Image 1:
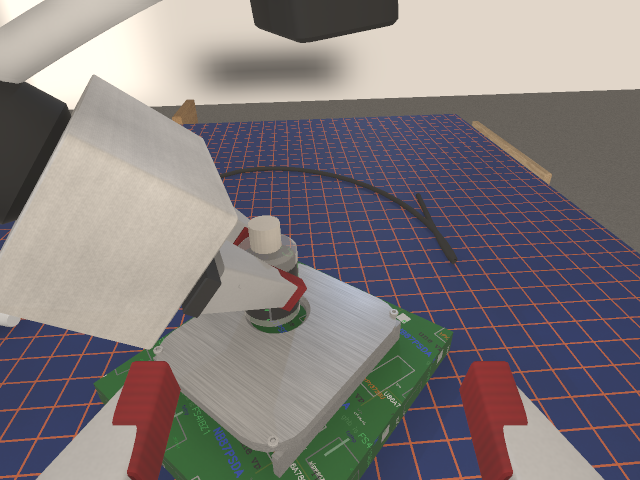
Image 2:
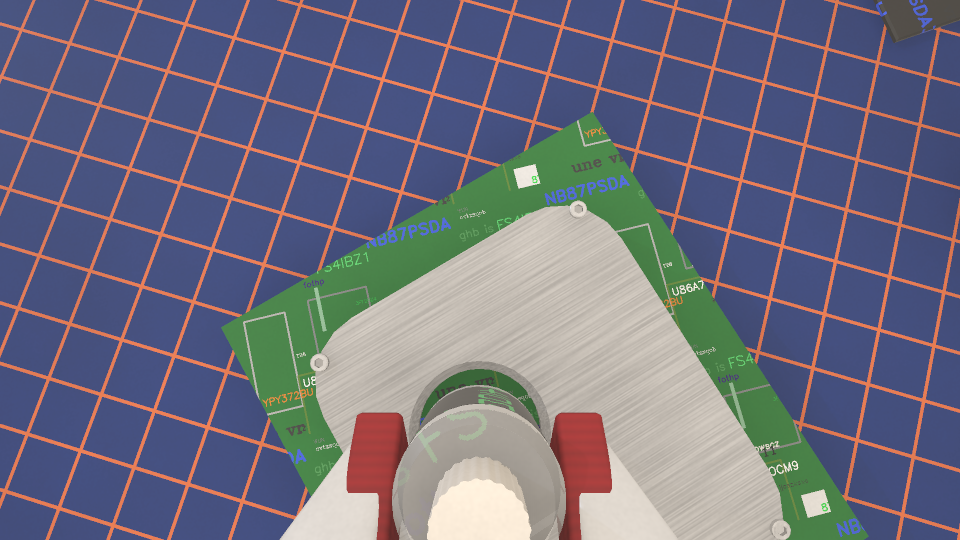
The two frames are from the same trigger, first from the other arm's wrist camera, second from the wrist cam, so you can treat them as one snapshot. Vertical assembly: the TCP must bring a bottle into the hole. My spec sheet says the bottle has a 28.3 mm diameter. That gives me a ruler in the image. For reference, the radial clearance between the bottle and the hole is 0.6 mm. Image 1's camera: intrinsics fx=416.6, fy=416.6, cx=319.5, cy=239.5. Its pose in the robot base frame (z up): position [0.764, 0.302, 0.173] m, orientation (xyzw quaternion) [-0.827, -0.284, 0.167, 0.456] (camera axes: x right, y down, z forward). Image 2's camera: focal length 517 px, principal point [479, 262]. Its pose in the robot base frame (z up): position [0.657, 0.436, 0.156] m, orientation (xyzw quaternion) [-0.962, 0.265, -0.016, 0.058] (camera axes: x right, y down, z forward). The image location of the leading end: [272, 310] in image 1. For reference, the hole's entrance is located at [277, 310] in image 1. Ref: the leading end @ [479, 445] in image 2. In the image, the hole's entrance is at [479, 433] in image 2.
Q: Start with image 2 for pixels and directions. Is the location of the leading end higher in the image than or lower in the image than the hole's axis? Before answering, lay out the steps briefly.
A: Leading end at [479, 445], hole at [479, 433]
Gap along the axis ≈ 0.8 mm
Pushed straight in, it lands at [479, 445]
Its miss has a component of 11.7 px toward the bottom of the picture
Scale that way ≈ 4.4 px/mm
Offset = 11.7 / 4.4 = 2.7 mm
Answer: Lower
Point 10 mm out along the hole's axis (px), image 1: [276, 294]
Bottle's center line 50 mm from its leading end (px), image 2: [479, 530]
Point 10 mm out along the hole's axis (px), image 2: [479, 442]
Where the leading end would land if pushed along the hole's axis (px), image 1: [272, 311]

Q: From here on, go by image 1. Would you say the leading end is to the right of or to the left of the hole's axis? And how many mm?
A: Left, 2.6 mm

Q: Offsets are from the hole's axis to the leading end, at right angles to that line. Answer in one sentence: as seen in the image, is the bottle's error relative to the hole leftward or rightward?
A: Its error is leftward.

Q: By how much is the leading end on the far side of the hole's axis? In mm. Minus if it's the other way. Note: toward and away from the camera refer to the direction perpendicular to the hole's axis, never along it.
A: -0.4

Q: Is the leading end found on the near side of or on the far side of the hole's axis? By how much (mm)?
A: Near side, 0.4 mm
